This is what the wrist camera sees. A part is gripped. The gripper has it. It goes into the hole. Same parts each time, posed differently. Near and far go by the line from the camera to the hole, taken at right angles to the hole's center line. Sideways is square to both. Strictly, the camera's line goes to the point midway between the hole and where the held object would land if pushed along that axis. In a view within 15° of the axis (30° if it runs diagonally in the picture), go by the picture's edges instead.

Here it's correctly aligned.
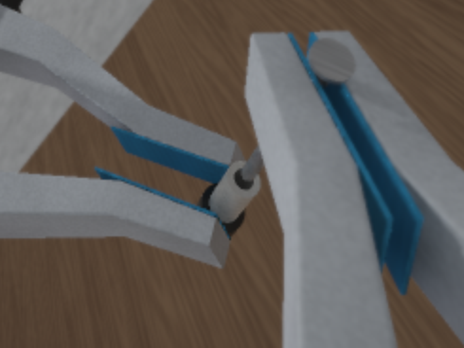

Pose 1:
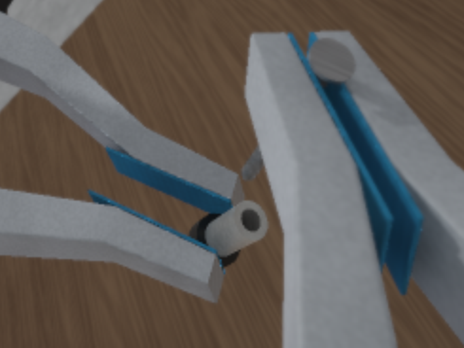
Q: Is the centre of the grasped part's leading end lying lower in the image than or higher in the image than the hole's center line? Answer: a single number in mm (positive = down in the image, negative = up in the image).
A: -6.7

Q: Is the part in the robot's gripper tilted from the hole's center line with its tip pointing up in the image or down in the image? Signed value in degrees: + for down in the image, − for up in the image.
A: 2.4

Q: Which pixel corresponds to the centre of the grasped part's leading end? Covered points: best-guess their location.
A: (243, 179)

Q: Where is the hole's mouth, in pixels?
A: (250, 220)

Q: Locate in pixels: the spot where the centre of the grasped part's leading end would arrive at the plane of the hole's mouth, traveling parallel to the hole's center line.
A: (243, 179)

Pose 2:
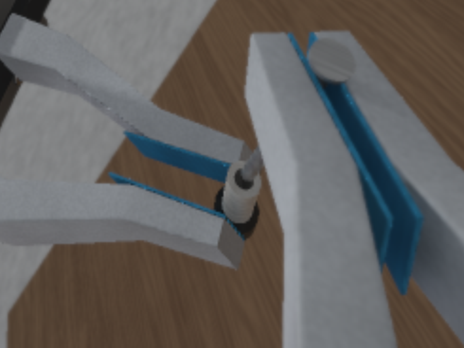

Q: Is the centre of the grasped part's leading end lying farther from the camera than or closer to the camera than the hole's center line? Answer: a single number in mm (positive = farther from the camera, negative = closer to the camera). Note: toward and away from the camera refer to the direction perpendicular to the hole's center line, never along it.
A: 0.0

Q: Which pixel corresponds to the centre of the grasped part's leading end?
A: (243, 179)

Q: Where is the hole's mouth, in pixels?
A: (244, 179)

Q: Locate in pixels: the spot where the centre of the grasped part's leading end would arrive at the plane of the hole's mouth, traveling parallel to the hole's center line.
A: (243, 179)

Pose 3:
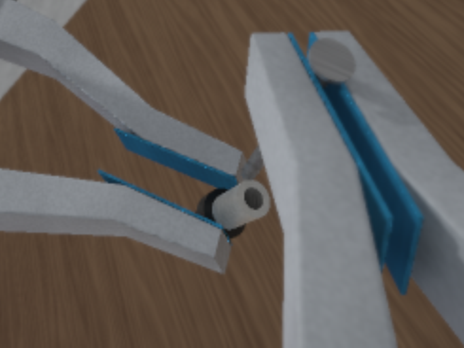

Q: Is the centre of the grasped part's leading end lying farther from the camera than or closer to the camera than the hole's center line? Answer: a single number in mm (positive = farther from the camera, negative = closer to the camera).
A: -0.5

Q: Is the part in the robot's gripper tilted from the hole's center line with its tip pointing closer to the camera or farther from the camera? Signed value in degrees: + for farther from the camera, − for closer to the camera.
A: 0.2

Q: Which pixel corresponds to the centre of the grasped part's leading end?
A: (243, 179)

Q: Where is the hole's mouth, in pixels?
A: (253, 198)

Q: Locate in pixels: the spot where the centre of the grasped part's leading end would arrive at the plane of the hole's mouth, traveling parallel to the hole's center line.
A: (241, 180)

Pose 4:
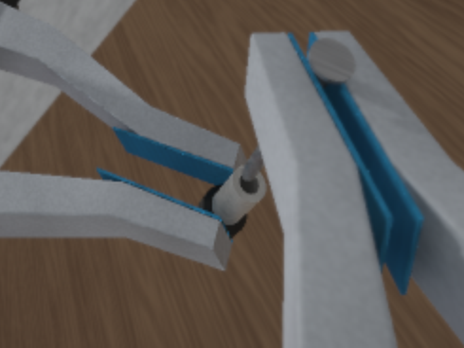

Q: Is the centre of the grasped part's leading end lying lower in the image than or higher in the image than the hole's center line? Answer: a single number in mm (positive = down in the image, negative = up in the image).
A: -0.7

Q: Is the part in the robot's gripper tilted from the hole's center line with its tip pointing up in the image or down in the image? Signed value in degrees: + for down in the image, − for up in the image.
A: 0.8

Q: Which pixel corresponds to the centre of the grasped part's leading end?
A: (243, 179)

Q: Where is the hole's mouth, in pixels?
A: (249, 183)

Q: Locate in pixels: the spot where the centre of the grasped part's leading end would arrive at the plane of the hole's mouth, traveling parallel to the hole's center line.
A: (243, 179)
